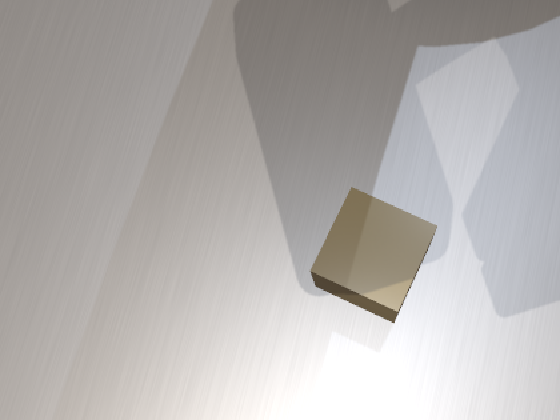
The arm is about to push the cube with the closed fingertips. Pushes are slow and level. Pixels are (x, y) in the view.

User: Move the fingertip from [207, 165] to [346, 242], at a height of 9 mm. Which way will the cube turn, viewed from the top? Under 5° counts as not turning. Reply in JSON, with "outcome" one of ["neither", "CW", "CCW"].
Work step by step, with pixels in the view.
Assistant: In the view, it goes mostly right.
The center of mass is at [373, 257].
The push's line passes through the center of mass.
Pushing right, through the center of mass, slides it with almost no turn.
Answer: {"outcome": "neither"}
